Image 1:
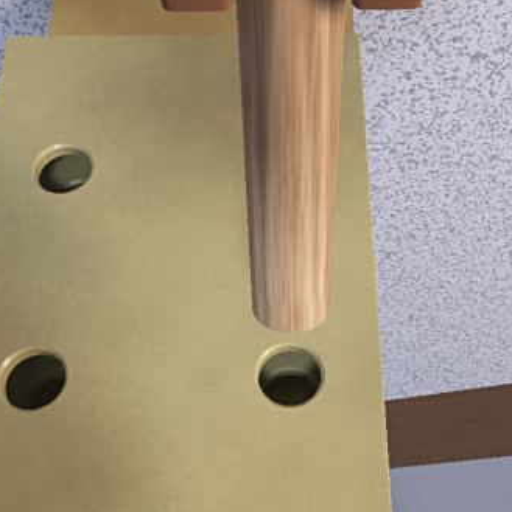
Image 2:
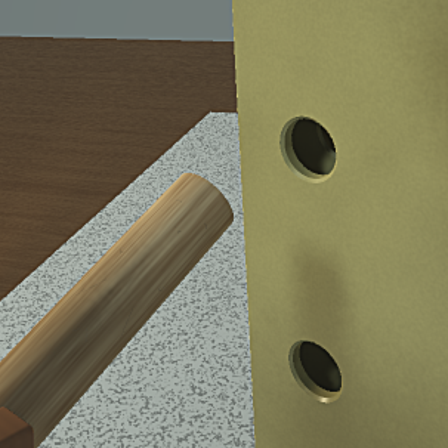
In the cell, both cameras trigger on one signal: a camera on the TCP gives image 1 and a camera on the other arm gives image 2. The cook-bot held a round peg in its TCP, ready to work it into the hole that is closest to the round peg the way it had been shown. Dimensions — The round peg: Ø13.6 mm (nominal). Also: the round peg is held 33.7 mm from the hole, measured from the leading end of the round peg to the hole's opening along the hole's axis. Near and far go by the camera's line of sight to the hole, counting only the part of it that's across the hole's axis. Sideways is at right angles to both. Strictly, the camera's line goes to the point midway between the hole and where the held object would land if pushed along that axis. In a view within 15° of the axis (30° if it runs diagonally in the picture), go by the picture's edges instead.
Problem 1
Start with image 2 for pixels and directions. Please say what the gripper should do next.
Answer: Tilt the round peg's rear end 18° toward the top of the picture and 13° nearer to the camera, pivoting on its tip. Shift the round peg 0.6 mm nearer to the camera. Then guide it straight in.
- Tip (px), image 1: (290, 306)
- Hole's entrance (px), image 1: (289, 374)
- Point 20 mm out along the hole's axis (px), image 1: (288, 337)
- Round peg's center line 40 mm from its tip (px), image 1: (290, 85)
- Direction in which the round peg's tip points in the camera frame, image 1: [-0.01, 0.71, 0.70]
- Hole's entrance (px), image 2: (307, 149)
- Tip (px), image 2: (205, 200)
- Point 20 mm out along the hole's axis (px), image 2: (252, 178)
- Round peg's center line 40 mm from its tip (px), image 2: (59, 359)
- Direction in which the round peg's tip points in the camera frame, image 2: [0.61, -0.54, 0.57]
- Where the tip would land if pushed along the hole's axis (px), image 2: (305, 148)
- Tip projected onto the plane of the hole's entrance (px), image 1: (292, 374)
